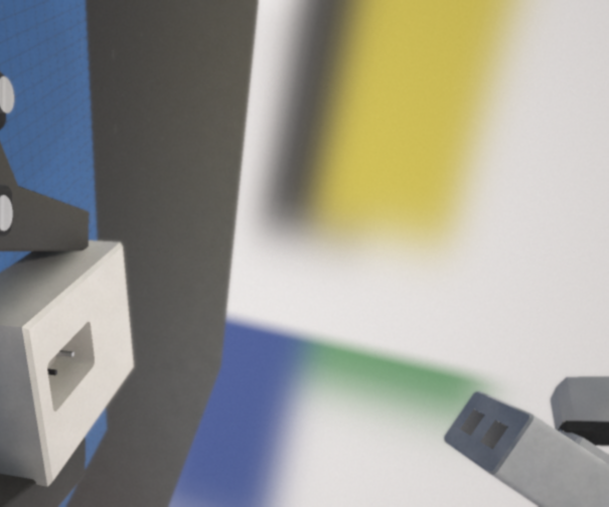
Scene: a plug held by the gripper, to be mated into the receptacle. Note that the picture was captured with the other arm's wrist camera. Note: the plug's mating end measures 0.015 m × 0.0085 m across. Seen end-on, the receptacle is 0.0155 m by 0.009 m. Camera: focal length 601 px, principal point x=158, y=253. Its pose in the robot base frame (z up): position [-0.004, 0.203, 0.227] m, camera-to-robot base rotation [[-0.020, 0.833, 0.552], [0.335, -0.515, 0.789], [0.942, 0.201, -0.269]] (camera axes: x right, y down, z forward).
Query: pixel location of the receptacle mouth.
x=72, y=364

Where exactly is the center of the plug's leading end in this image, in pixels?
x=482, y=427

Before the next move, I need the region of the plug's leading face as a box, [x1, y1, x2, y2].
[440, 388, 534, 475]

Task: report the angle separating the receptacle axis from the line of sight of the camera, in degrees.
63.9

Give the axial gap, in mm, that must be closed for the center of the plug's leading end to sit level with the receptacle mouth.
59.9 mm

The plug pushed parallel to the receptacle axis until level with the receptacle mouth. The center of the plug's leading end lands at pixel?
x=61, y=372

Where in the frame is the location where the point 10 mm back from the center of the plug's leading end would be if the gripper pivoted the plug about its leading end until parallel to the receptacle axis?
x=575, y=440

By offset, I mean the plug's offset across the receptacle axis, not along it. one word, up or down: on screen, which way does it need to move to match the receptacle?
up

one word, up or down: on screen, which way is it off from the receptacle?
down

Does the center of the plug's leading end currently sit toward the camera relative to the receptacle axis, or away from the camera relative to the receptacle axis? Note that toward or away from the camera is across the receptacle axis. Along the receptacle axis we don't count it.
Toward

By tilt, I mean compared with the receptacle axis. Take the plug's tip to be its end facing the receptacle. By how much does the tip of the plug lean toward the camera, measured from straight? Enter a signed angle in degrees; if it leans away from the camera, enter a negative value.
20.2°

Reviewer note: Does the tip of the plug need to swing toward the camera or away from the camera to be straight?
The tip needs to swing 20.2° away from the camera.

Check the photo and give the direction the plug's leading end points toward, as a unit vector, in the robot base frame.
[-0.40, 0.08, -0.91]

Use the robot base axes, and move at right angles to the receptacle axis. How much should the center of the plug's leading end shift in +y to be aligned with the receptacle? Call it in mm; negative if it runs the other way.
+3.6

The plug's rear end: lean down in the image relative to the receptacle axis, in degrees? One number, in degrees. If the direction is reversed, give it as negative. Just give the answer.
+27.0

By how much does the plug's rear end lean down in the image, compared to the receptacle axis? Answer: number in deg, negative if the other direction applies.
+27.0

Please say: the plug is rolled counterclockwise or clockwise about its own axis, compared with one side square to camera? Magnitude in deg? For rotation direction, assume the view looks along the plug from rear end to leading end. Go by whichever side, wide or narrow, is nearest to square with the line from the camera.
2.3 deg clockwise

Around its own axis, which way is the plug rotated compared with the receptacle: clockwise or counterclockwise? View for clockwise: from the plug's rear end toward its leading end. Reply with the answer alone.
Clockwise

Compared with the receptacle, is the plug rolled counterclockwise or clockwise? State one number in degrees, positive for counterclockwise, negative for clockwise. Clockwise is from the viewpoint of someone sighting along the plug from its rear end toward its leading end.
-26.9

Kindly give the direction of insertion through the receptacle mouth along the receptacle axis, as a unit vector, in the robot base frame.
[0.16, -0.03, -0.99]

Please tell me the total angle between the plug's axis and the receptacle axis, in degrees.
33.3

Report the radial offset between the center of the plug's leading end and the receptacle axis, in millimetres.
3.9
